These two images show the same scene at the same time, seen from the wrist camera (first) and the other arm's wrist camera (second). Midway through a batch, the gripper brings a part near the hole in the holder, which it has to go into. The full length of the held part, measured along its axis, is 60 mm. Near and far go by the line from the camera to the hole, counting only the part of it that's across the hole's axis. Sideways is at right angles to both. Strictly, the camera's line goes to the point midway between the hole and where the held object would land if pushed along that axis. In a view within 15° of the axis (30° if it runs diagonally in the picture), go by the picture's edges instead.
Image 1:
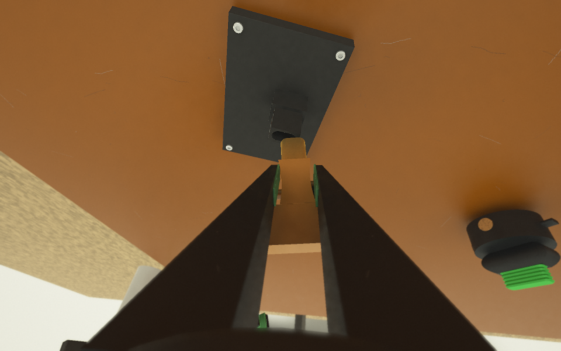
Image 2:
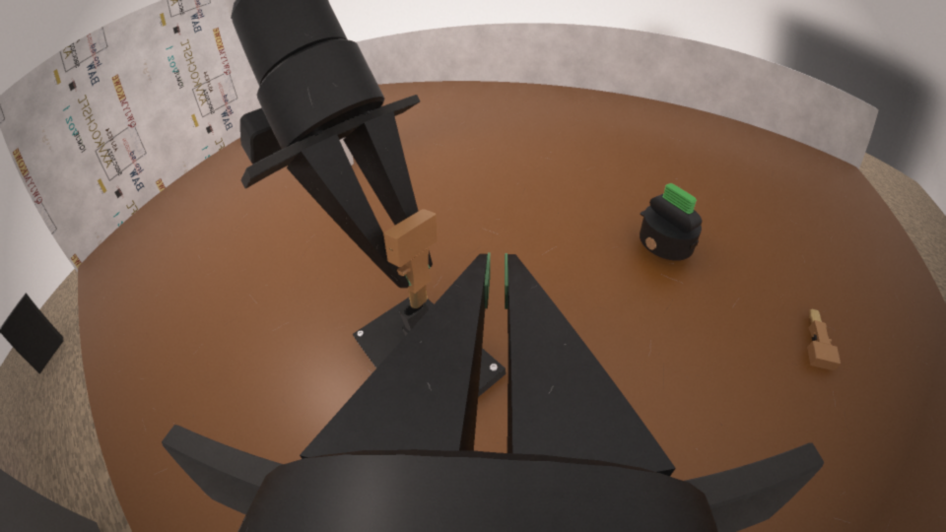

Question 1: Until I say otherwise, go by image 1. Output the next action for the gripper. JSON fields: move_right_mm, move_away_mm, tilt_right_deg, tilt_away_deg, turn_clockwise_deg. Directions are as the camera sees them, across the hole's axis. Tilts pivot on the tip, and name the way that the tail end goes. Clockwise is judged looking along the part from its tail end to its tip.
{"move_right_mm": -5.3, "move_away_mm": -0.5, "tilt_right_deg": -8, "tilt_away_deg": -2, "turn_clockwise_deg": 15}
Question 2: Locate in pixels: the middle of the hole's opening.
(283, 137)
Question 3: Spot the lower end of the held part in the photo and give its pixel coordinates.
(292, 141)
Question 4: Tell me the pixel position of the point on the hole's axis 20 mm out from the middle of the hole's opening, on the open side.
(279, 164)
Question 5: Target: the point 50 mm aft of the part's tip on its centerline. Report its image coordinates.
(298, 225)
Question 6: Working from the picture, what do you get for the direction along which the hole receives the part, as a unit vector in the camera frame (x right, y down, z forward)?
[0.11, -0.78, 0.61]
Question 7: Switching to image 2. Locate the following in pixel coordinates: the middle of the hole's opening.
(413, 308)
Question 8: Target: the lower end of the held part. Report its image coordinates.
(418, 302)
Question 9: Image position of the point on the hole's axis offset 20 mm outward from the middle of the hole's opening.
(406, 287)
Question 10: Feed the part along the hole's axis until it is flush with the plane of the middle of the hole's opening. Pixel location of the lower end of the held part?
(419, 304)
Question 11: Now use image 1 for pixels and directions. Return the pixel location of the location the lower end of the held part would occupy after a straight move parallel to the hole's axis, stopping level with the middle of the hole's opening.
(293, 139)
